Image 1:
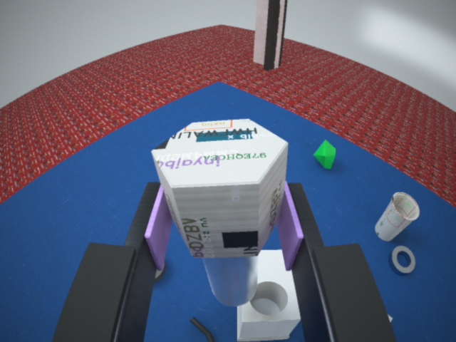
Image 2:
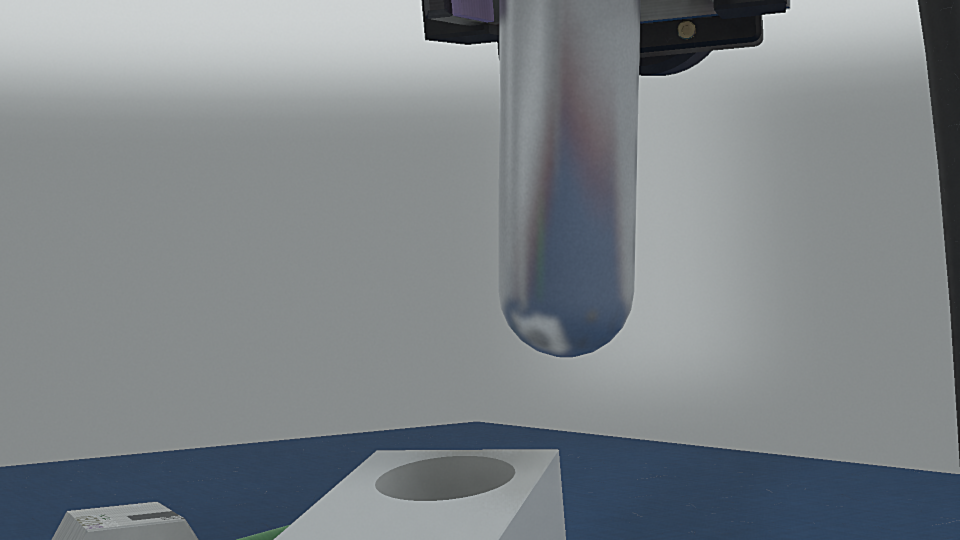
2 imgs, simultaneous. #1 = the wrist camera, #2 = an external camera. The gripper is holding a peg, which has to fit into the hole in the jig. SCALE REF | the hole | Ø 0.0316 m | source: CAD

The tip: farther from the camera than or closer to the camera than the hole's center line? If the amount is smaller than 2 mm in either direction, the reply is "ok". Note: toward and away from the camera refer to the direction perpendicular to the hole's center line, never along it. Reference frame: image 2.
ok

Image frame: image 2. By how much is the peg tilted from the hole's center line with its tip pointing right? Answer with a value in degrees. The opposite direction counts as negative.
-5

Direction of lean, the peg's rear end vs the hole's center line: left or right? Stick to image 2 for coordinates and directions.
Right

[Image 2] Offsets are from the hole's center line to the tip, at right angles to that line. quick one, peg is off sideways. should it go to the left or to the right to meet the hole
to the left
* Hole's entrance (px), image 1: (268, 297)
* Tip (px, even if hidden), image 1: (235, 293)
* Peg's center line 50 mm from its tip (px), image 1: (230, 254)
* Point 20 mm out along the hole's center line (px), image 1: (272, 286)
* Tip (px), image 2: (565, 354)
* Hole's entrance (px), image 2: (445, 477)
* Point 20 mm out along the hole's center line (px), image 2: (437, 390)
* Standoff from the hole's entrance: 25.5 mm
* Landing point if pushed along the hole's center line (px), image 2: (574, 465)
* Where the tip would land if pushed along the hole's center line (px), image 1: (234, 307)

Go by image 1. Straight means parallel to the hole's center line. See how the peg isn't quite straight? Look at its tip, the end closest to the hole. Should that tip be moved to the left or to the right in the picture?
Left

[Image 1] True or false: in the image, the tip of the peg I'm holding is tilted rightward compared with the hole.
True

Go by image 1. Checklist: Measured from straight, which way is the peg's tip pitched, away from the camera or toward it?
The tip is pitched 2° away from the camera.

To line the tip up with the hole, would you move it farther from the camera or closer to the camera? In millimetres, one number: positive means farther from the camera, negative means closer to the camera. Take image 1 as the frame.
14.5

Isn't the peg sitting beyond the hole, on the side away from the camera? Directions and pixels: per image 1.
No
